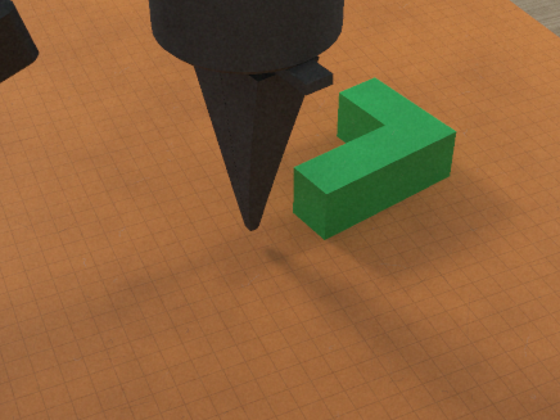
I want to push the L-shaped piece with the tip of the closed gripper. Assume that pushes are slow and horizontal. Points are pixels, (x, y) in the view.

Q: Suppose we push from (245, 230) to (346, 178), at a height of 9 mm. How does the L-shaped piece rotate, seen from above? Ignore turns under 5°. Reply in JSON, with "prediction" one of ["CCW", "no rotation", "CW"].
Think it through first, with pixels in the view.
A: In the view, it goes mostly right.
The center of mass is at (376, 156). Projected to the push's height, it's at (375, 165).
The push's line passes through the center of mass.
Pushing right, through the center of mass, slides it with almost no turn.
Answer: {"prediction": "no rotation"}
